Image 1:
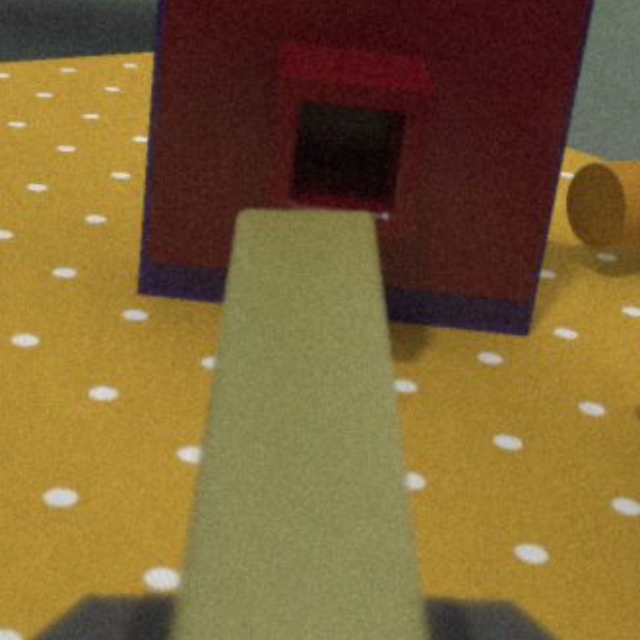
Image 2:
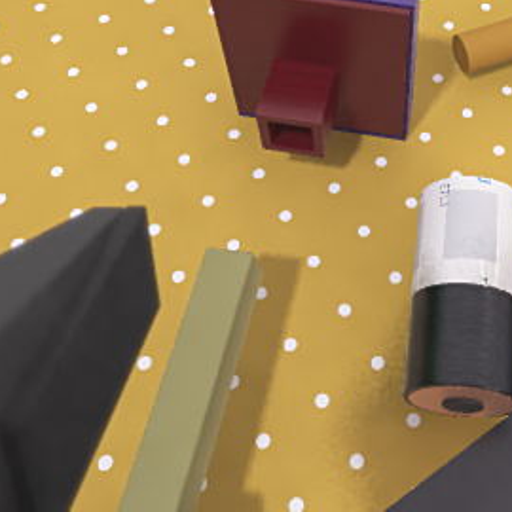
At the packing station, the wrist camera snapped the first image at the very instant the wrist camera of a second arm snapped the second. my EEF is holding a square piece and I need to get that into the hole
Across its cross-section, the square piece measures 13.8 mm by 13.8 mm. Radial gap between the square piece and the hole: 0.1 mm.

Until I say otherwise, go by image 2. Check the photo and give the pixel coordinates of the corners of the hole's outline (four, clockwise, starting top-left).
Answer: [266, 121], [311, 128], [314, 152], [271, 145]
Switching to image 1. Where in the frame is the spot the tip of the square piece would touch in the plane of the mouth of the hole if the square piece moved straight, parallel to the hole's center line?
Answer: [306, 160]
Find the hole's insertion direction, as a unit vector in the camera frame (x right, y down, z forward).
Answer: [0.00, -0.40, 0.92]
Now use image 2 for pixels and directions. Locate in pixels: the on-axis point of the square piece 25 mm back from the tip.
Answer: [207, 349]
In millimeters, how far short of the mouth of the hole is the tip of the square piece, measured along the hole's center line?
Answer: 41 mm
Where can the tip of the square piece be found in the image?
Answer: [235, 259]
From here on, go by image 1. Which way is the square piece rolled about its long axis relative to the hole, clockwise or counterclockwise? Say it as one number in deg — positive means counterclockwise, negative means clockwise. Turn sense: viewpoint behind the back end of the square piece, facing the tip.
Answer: 6
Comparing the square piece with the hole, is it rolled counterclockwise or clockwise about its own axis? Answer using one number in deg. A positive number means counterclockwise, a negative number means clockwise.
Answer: 6
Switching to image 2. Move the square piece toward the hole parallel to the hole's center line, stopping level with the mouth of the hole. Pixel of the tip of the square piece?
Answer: [274, 135]
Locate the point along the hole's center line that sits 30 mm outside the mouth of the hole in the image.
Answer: [264, 224]
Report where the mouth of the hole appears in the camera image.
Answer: [290, 137]
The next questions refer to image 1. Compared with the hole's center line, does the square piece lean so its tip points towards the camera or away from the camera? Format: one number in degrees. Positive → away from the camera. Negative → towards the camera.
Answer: 0
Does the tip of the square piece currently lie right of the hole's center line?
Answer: No
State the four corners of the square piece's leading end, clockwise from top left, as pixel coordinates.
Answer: [241, 212], [369, 214], [365, 331], [242, 329]
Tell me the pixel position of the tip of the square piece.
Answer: [304, 273]
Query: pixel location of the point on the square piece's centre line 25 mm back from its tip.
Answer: [303, 377]
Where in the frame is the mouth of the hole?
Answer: [347, 160]
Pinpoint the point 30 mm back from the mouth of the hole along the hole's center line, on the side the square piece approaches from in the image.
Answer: [354, 236]
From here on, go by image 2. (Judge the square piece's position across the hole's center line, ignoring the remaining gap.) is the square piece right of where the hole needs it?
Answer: no
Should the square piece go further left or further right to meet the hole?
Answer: right
